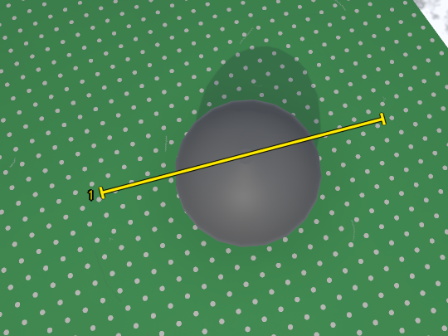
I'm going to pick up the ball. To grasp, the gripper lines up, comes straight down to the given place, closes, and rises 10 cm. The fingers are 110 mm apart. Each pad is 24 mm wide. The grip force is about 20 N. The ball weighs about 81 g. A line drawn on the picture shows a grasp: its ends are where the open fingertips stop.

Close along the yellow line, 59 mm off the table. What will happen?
It slips out of the fingers as they lift.
